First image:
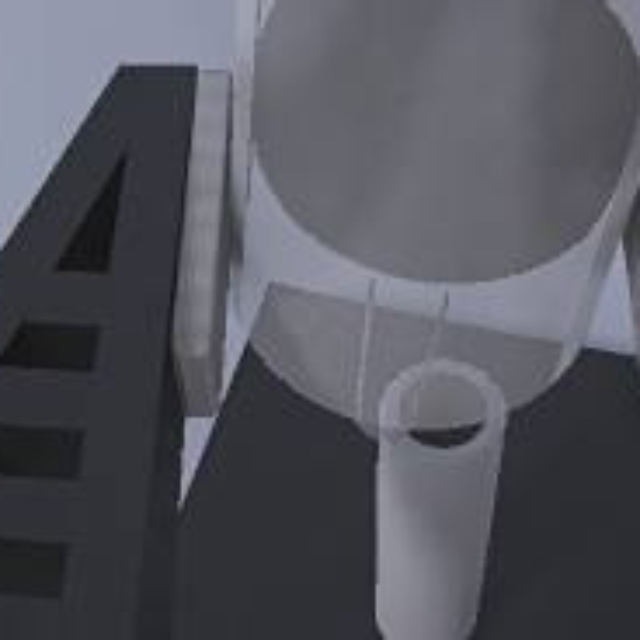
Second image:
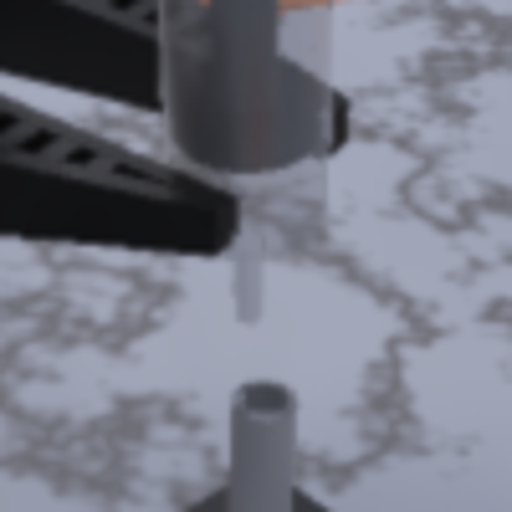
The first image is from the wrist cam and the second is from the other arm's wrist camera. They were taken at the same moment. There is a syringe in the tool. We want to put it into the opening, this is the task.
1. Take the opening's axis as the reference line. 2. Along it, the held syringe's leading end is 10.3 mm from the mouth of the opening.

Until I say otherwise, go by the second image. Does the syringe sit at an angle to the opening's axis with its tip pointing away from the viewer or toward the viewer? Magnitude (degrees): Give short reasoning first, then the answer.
If it were straight, the syringe would be seen about 54° from end-on
It's seen about 50° from end-on
Its top leans 54 - 50 = 4° toward the viewer, so its tip points away from the viewer
Answer: Away, 4°
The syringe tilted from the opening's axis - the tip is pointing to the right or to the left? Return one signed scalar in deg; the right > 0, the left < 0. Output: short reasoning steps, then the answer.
Tip at [249, 315]
50 mm back along its center line: [245, 38]
If it were straight, that would be at [262, 25]
The difference has a component of 15.7 px to the left
At about 7.17 px/mm, that's 15.7 / 7.17 = 2.2 mm
Its top leans asin(2.2 / 50) = 3° that way, so its tip points to the right
Answer: 3
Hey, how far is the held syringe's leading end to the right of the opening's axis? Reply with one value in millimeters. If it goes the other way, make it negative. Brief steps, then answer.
Tip at [249, 315], opening at [265, 398]
Gap along the axis ≈ 10.3 mm
Pushed straight in, it lands at [246, 368]
Its miss has a component of 20.1 px to the left
Scale that way ≈ 6.41 px/mm
Offset = 20.1 / 6.41 = 3.1 mm
Answer: -3.1
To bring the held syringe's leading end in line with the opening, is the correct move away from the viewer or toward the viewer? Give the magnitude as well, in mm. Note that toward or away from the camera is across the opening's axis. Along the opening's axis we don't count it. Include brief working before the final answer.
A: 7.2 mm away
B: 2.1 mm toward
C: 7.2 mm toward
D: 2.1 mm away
The second image: tip at [249, 315], opening at [265, 398]
The first image: tip at [384, 416], opening at [442, 410]
Let g be the gap along the axis, d the offset away from the second image's camera, and s the offset to the right in the second image
s ≈ -3.1 mm
In the second image it looks 12.6 mm out along the axis: 0.79 g + 0.62 d = 12.6
In the first image it looks -0.8 mm out along the axis: 0.49 g - 0.5 d + 0.72 s = -0.8
Solving: g = 10.3 mm, d = 7.2 mm
Answer: C
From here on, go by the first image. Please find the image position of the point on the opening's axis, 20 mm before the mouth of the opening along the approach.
[453, 276]
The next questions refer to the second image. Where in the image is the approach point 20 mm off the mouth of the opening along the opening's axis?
[270, 292]
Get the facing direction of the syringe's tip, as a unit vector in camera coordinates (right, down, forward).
[0.02, 0.79, 0.61]
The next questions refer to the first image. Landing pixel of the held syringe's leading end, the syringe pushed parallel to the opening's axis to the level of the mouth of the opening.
[383, 477]
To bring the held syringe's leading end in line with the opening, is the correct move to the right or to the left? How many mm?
Right, 4.4 mm
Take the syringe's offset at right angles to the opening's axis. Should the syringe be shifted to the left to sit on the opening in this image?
No
